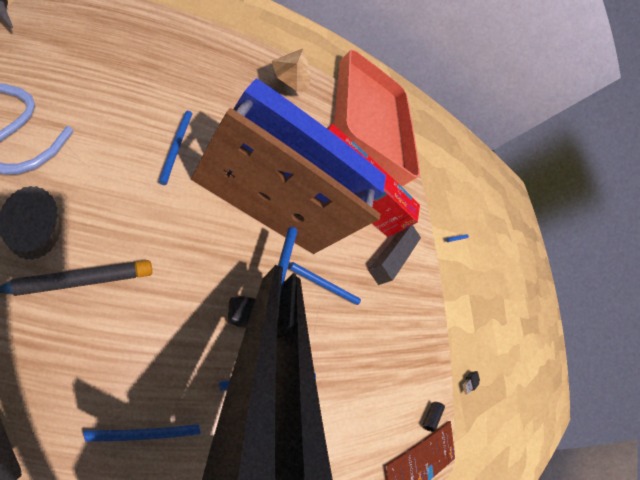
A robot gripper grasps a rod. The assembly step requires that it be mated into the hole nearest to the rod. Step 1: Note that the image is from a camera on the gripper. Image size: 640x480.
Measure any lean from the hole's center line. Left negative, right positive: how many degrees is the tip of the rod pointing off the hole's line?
-3.7°
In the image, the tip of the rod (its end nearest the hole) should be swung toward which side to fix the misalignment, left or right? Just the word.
right
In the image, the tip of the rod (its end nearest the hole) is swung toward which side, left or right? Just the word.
left
